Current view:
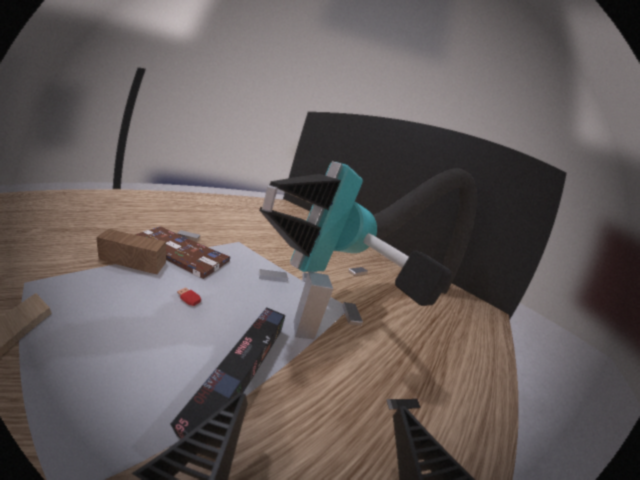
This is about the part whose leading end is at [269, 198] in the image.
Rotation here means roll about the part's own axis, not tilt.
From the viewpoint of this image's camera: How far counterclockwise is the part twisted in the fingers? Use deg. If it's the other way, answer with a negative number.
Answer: 8.0
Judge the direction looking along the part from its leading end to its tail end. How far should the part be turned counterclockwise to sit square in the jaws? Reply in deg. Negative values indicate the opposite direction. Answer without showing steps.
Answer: -8.0
